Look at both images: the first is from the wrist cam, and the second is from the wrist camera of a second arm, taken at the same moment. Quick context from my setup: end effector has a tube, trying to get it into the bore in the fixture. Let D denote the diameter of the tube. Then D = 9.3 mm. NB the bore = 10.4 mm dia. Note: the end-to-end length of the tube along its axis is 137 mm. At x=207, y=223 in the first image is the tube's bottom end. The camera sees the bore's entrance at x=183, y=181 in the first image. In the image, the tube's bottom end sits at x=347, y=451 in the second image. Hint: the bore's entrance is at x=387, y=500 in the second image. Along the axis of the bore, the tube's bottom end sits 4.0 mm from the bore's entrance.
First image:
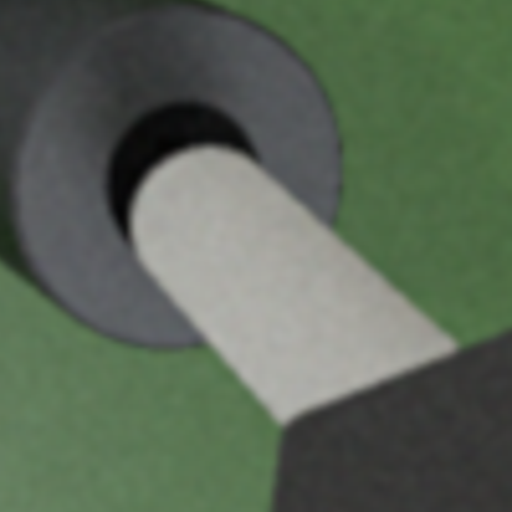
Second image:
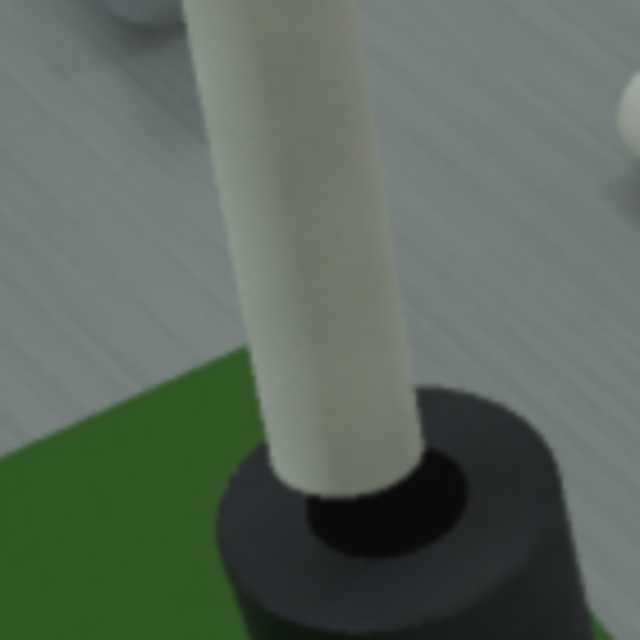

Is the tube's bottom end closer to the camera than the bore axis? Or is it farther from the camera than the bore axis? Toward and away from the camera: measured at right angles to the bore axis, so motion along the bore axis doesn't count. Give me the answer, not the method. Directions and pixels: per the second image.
farther

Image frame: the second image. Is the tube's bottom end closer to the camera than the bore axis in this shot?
no

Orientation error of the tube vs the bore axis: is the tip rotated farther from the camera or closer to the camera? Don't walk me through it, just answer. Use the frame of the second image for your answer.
closer

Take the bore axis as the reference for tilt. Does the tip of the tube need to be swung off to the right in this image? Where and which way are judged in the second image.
Yes.

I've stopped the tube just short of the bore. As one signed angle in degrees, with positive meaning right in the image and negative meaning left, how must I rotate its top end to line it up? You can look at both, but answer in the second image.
-6°

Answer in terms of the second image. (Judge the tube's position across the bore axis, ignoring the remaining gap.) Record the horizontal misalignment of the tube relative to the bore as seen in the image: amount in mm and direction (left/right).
1.6 mm left

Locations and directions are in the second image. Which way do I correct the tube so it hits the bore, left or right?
right
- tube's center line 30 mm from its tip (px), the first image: x=323, y=340
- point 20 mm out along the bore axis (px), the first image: x=303, y=255
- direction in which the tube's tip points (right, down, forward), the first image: [-0.34, -0.31, 0.89]
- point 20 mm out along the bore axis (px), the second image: x=316, y=250
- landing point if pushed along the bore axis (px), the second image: x=360, y=497
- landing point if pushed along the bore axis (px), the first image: x=185, y=209
